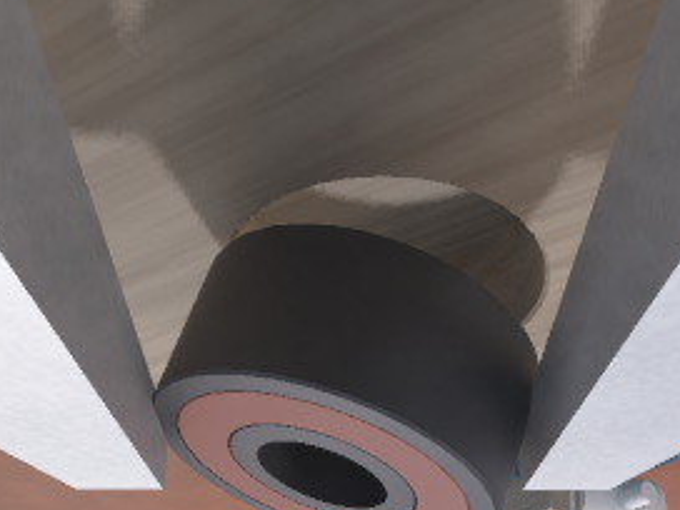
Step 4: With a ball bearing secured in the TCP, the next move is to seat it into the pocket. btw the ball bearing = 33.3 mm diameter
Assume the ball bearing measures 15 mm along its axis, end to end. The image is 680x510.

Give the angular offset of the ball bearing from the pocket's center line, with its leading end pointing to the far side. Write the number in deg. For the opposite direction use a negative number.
1
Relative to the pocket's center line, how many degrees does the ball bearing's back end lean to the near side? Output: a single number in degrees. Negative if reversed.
1
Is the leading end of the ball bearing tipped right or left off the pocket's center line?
right
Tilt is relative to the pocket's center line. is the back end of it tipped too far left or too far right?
left
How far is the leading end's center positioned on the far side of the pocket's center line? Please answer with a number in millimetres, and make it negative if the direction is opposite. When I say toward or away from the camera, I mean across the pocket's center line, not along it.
-6.2
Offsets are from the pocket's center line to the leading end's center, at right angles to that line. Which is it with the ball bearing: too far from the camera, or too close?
Too close to the camera, 6.2 mm.
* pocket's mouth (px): (382, 290)
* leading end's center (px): (369, 344)
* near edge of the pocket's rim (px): (386, 180)
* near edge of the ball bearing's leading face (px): (371, 232)
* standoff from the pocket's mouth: 10.3 mm
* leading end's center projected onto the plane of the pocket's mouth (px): (371, 254)
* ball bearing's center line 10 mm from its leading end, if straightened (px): (367, 439)
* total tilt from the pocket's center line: 16°
